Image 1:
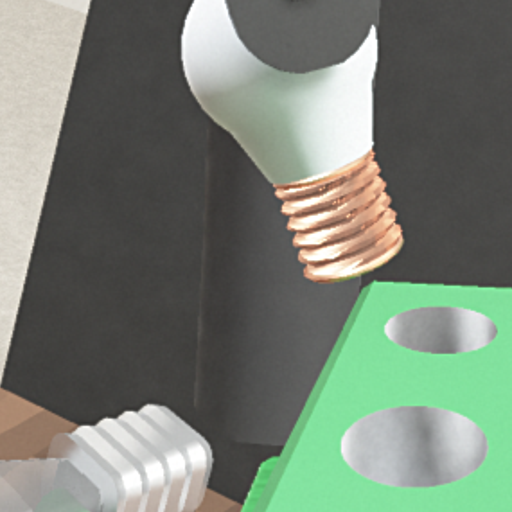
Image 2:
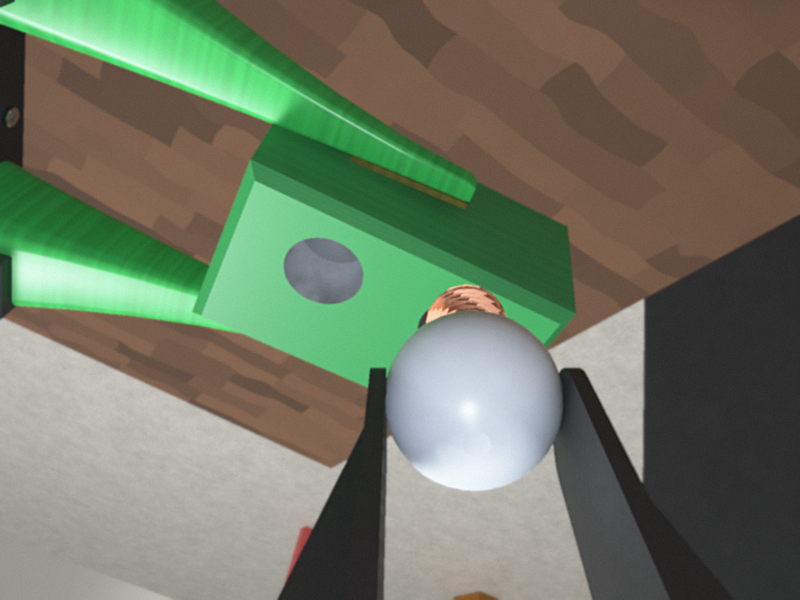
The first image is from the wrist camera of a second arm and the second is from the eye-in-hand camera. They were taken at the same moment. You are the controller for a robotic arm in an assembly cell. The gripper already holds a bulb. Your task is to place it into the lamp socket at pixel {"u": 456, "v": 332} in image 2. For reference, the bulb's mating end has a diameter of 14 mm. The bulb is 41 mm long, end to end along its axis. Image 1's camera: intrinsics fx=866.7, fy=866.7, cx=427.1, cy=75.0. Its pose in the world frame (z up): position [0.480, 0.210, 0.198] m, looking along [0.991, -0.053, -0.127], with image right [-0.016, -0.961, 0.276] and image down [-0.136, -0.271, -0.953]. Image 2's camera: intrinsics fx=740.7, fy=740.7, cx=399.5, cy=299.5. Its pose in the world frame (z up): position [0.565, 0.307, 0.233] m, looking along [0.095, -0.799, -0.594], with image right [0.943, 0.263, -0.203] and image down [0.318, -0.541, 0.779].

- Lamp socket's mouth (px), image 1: (441, 328)
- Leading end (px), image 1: (355, 258)
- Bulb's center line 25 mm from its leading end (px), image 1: (292, 81)
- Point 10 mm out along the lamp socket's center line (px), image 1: (442, 257)
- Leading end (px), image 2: (466, 321)
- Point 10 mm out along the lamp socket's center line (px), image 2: (453, 367)
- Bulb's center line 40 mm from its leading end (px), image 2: (476, 439)
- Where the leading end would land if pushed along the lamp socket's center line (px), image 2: (469, 285)
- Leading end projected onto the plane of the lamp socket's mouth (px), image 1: (355, 333)
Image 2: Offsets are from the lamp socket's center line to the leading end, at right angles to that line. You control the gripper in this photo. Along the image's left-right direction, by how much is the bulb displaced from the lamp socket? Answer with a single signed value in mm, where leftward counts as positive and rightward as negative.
-1.6 mm
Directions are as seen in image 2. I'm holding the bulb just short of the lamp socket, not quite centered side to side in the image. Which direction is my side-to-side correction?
Leftward.
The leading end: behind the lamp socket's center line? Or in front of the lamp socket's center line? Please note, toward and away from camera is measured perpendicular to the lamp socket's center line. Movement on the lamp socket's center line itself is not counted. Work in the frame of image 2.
In front
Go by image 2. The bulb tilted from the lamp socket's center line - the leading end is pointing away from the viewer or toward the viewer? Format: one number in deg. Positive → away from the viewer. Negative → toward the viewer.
+18.4
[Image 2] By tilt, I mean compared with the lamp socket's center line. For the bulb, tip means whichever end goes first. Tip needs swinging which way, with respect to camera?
Toward the camera.
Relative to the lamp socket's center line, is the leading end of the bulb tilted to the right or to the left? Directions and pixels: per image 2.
Left
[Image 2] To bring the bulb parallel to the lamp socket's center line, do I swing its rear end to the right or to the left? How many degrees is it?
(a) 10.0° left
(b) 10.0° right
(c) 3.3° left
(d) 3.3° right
c
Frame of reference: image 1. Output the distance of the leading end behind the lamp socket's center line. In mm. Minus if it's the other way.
-1.6
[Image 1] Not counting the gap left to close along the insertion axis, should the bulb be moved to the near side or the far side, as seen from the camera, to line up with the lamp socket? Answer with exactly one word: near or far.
far
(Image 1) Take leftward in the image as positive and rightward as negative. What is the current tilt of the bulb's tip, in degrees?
-18.6°
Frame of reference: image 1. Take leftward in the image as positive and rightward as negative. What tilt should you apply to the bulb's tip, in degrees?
18.6°
